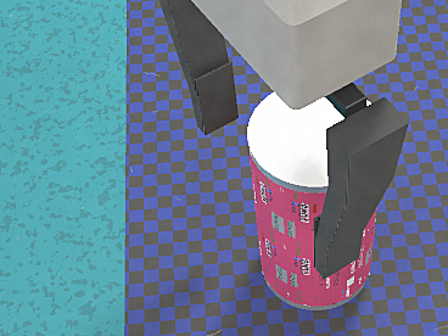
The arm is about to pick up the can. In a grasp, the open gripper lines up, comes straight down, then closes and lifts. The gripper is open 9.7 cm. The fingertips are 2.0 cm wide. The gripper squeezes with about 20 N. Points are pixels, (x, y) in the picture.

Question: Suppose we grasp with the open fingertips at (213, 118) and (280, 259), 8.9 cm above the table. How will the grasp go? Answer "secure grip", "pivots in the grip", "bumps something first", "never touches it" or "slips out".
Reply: slips out
